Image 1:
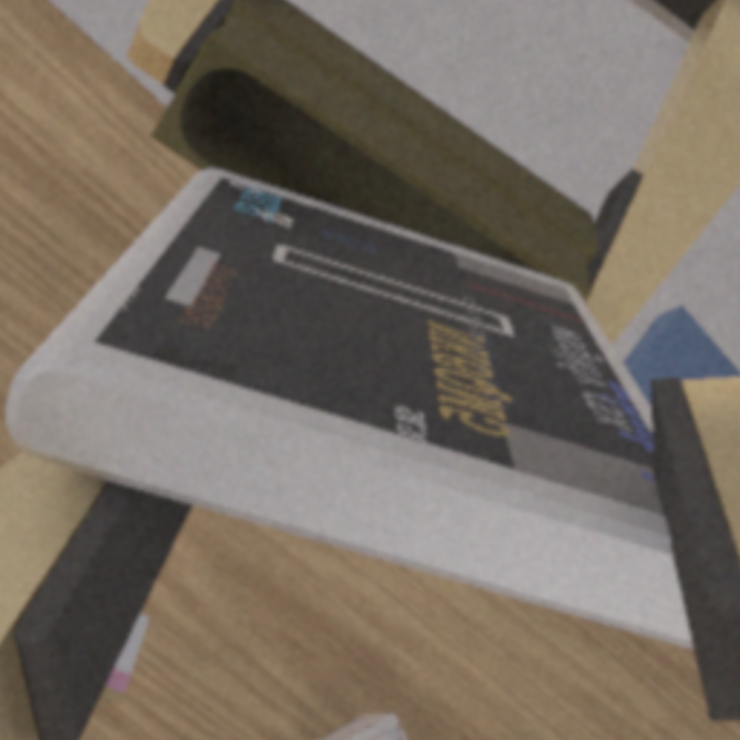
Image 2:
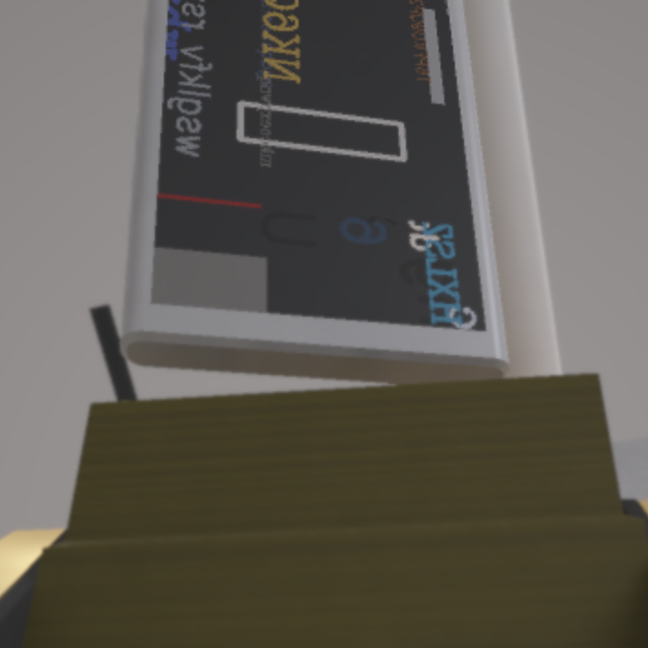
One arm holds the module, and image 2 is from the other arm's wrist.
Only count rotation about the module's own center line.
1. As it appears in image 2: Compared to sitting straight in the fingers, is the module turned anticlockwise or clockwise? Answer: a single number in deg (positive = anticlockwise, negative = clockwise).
+23
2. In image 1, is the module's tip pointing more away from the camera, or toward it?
away
